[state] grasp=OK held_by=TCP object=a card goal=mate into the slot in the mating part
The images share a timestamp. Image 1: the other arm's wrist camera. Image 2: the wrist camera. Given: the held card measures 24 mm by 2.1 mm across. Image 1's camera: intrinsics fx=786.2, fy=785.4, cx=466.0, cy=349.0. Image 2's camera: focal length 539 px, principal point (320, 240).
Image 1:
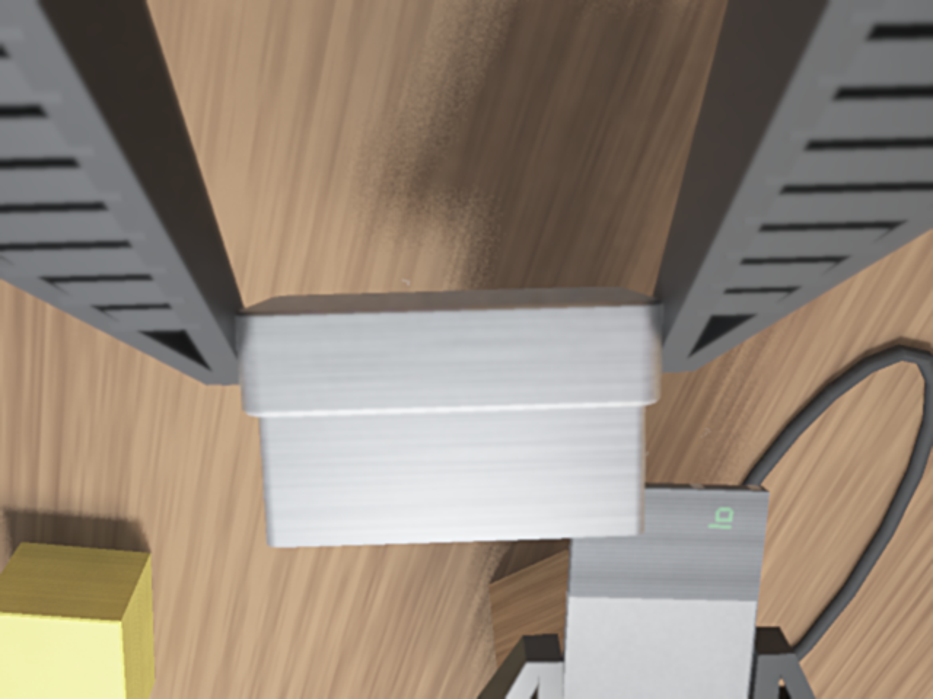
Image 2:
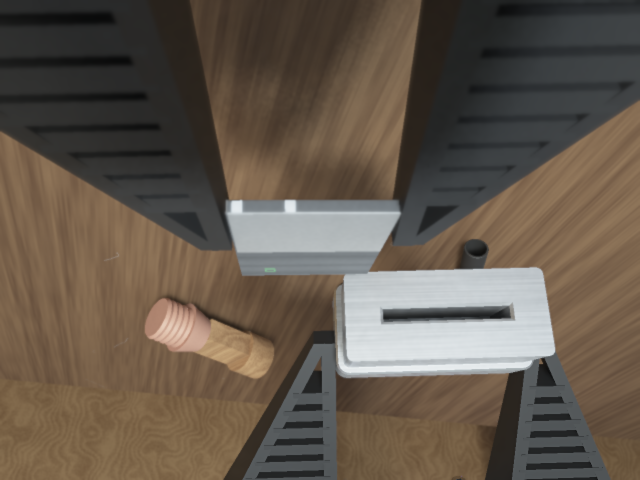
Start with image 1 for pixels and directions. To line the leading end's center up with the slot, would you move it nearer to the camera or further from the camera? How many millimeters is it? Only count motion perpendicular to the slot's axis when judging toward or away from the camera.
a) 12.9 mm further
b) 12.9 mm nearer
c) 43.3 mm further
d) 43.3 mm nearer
b
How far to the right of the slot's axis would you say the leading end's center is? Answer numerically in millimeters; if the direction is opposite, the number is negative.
25.2
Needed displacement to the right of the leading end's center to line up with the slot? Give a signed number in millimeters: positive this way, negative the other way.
-25.2
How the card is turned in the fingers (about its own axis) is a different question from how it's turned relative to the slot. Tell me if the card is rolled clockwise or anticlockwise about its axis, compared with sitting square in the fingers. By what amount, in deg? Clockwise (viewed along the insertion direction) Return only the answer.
0°
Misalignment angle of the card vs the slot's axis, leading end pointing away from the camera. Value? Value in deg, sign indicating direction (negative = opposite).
0
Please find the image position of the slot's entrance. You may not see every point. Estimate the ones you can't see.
(455, 511)
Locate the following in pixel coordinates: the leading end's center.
(671, 485)
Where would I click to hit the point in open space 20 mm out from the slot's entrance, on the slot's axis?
(460, 676)
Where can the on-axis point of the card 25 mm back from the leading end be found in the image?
(655, 669)
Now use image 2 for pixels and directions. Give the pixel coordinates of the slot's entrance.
(447, 313)
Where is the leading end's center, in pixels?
(305, 269)
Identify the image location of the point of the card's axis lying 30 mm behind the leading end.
(313, 211)
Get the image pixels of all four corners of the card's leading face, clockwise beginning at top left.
(242, 265), (366, 263), (366, 274), (242, 275)
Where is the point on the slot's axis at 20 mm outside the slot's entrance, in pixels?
(477, 290)
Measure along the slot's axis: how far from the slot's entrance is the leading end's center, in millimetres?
0.9 mm
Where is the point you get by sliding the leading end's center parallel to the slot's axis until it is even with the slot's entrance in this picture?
(305, 270)
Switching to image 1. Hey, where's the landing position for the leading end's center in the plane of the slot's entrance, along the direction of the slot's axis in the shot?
(671, 478)
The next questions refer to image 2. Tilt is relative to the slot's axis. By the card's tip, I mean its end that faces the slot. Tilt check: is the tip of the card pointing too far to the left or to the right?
left
